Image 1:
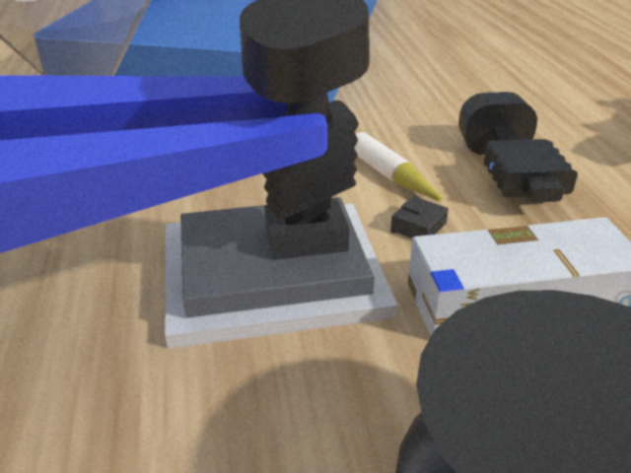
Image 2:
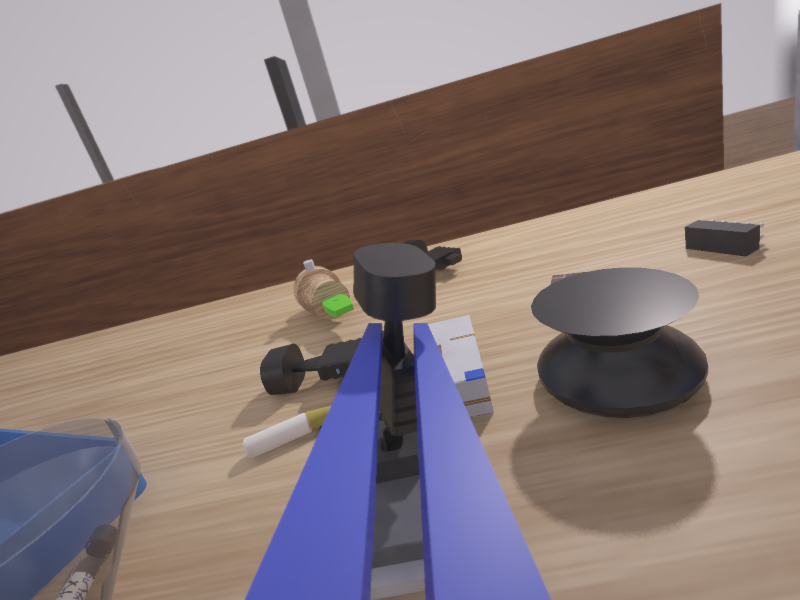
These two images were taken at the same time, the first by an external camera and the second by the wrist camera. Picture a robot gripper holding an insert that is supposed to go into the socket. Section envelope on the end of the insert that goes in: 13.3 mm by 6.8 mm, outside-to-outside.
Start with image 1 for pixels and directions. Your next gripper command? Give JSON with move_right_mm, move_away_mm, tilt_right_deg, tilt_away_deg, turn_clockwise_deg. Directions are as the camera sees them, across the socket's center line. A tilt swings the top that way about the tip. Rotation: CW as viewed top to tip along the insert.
{"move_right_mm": -2.3, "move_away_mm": 1.6, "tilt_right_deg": 1, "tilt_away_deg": 16, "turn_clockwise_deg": 20}
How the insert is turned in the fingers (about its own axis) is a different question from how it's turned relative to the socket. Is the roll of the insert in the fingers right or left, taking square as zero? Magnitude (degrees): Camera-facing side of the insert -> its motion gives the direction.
20.1 deg right
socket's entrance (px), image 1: [305, 216]
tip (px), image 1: [312, 209]
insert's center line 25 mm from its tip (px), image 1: [310, 156]
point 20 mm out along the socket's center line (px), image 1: [304, 166]
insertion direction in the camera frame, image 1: [0.01, 0.82, 0.58]
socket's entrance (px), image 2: [392, 437]
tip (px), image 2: [394, 426]
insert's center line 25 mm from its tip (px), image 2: [394, 377]
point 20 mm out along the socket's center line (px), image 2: [379, 398]
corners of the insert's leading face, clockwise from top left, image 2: [382, 418], [396, 415], [406, 434], [392, 438]
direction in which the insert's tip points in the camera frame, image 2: [0.00, 0.90, 0.43]
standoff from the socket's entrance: 4 mm
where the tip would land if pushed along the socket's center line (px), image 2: [396, 433]
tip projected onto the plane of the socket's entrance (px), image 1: [312, 218]
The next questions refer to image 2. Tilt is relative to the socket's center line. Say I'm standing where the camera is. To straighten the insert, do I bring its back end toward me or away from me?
Away
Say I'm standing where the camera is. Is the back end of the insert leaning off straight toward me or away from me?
Toward
